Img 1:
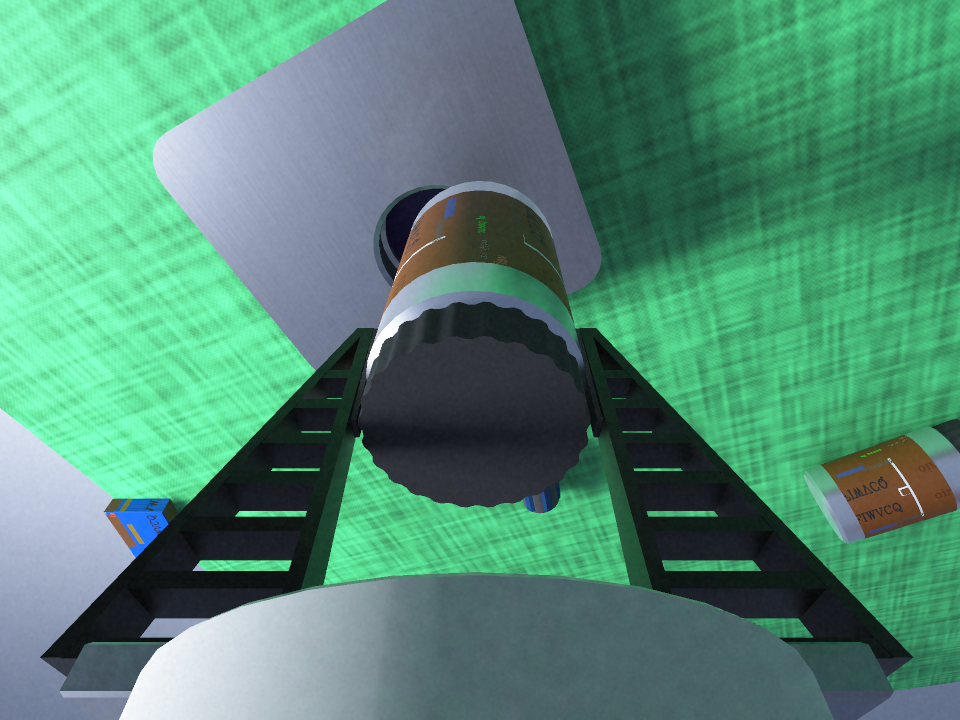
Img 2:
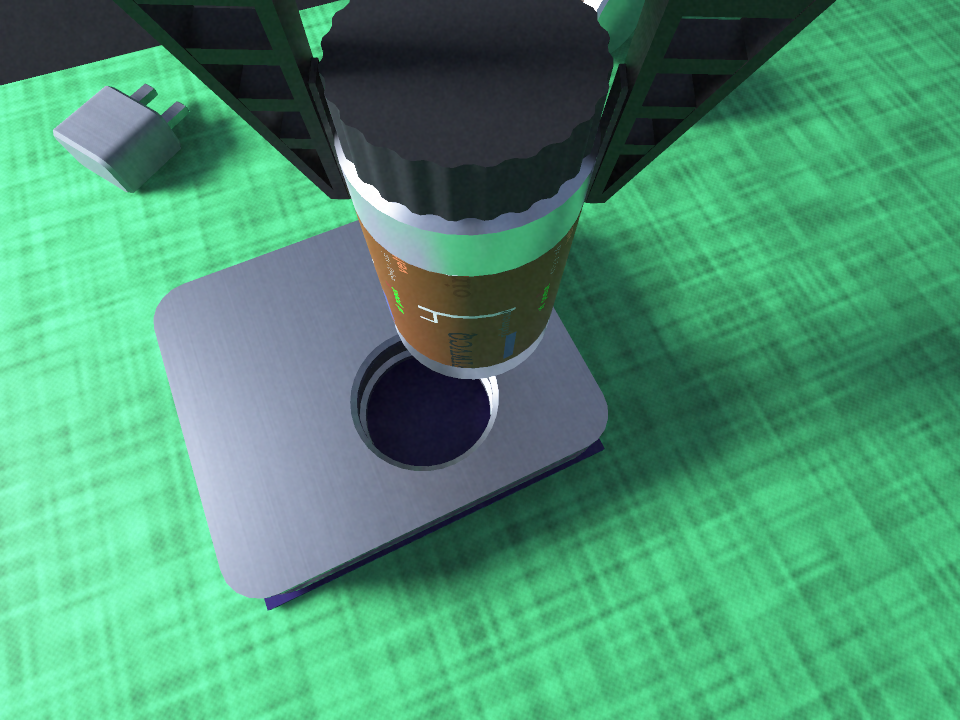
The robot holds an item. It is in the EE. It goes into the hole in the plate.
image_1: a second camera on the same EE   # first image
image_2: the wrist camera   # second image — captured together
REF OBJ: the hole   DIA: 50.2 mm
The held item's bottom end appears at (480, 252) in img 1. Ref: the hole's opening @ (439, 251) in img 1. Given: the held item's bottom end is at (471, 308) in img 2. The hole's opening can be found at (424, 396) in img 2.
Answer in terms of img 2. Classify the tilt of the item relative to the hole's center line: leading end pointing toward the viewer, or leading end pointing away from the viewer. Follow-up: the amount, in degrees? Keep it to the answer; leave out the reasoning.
toward, 0.9 degrees
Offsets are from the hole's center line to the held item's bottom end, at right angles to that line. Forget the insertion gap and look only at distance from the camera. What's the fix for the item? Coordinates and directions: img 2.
Move it toward the camera.
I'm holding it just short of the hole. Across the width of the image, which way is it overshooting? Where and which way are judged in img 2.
To the right.
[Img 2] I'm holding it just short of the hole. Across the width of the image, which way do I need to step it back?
To the left.
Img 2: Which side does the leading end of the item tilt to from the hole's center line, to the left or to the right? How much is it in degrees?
right, 1.0 degrees
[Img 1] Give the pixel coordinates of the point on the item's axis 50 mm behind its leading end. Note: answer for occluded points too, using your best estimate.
(477, 333)
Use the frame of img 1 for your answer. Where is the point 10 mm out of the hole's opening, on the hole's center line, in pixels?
(438, 262)
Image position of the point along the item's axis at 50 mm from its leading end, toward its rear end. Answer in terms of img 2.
(469, 204)
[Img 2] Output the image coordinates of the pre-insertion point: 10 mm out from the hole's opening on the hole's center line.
(422, 388)
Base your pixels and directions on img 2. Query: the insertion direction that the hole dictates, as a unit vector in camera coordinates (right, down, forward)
[-0.02, 0.35, 0.94]
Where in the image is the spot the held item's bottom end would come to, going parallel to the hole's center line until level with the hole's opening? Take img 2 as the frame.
(470, 353)
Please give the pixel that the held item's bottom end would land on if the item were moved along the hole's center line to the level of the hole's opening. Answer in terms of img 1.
(480, 210)
